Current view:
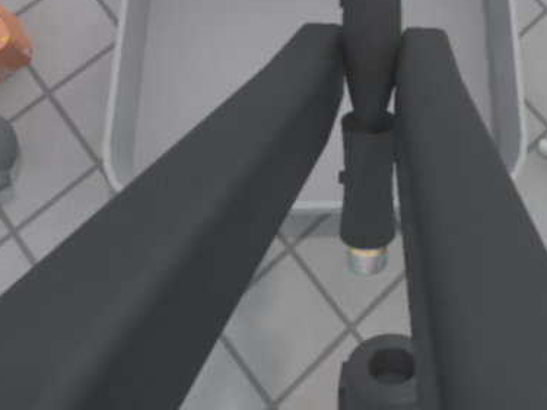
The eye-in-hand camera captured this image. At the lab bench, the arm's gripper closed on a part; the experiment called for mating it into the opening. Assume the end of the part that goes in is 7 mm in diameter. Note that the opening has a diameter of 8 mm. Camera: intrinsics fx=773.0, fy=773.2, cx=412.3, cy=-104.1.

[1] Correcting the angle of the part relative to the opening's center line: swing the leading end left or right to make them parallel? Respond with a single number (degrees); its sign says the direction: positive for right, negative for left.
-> -0.1
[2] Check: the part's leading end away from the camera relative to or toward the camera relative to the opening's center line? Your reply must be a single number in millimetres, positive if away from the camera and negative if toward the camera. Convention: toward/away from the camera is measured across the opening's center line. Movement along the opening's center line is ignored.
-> 0.4
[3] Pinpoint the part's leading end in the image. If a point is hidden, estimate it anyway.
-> (366, 261)
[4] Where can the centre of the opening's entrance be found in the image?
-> (392, 364)
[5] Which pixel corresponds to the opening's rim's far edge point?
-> (392, 346)
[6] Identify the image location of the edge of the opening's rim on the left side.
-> (367, 364)
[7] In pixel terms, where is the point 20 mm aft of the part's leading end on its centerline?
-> (369, 145)
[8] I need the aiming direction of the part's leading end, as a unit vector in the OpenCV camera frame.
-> [-0.03, 0.99, 0.17]
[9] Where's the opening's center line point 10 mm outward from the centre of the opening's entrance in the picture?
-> (393, 309)
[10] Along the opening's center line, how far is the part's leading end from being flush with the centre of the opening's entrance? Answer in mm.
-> 18.2 mm
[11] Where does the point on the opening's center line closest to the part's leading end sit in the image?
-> (395, 263)
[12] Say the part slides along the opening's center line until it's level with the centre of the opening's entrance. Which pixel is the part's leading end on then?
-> (364, 362)
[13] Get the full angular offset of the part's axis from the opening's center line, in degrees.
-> 0.1
